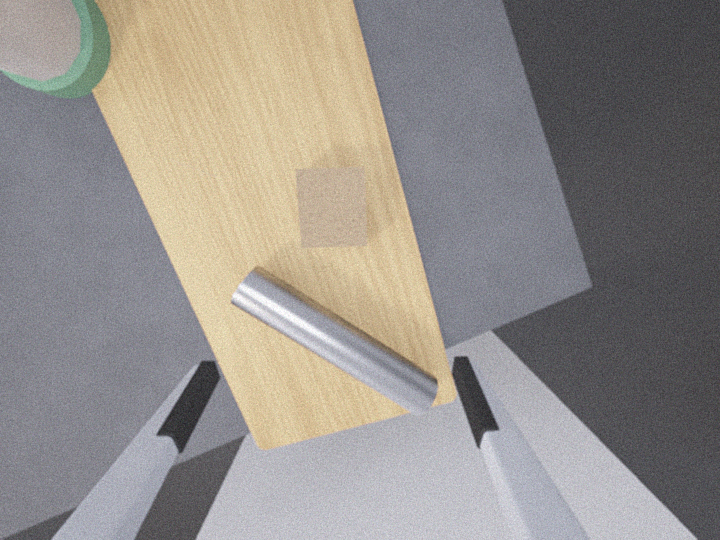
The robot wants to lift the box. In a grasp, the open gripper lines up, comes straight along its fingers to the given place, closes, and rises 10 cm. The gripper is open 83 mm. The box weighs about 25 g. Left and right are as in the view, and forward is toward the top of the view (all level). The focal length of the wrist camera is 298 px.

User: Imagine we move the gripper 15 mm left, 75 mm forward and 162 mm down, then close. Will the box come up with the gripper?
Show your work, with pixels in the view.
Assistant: Open fingertips: [280, 177] and [381, 175]
Their height above the table: 23 mm
Way in: clear.
The fingers overlap it by 6 mm from their tips.
Width at the pads: 55 mm
Once gripped, the pads press on it head-on.
Weight: about 25 g
Center of mass: [333, 208]
The pads can hold that.
Answer: Yes.

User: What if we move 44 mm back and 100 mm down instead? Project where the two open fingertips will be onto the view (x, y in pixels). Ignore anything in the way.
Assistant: [289, 345] and [405, 343]

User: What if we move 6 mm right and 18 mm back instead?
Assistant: [240, 411] and [465, 407]
